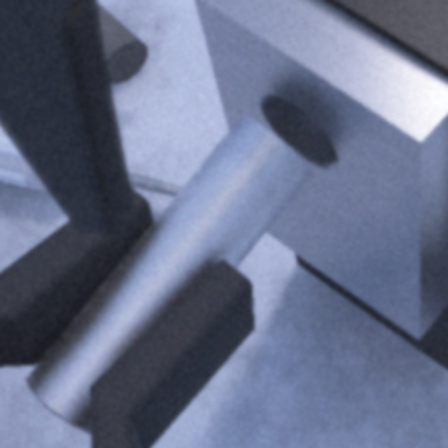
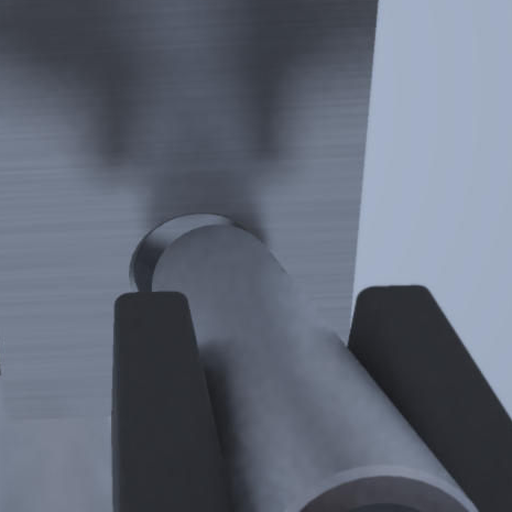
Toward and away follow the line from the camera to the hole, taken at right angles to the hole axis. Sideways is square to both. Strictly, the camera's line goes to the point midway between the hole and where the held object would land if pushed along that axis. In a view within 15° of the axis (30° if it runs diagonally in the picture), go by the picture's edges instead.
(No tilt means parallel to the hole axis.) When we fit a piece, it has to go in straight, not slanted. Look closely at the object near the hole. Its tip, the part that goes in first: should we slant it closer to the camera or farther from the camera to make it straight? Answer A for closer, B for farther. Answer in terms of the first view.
B
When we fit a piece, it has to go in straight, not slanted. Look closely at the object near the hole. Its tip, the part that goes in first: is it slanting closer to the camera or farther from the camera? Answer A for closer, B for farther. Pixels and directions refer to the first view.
A
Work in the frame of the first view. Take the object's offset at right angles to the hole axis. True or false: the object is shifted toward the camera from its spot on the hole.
False
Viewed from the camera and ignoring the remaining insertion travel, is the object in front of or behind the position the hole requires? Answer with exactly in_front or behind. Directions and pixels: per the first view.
behind
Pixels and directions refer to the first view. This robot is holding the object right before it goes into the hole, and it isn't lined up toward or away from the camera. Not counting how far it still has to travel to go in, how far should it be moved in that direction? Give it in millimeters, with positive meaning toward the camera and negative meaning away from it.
+0.9 mm
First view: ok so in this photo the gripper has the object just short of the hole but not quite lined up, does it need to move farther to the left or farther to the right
farther to the right
